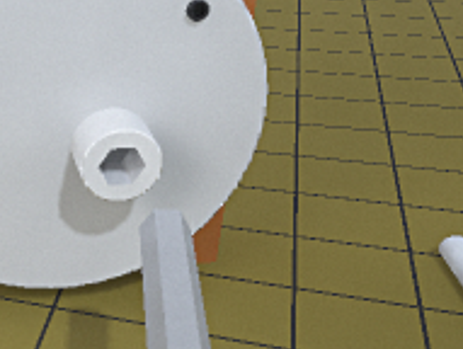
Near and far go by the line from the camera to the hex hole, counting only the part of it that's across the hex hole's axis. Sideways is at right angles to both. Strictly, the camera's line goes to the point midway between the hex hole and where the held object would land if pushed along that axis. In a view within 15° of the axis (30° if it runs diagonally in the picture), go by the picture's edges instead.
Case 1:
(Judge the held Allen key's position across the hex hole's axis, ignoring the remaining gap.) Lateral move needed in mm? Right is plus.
-2.0 mm

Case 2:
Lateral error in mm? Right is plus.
2.0 mm

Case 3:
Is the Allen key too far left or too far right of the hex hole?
right

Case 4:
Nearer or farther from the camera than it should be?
farther

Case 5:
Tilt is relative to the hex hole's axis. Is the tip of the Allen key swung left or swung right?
It's swung right.

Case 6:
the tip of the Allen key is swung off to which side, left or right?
right
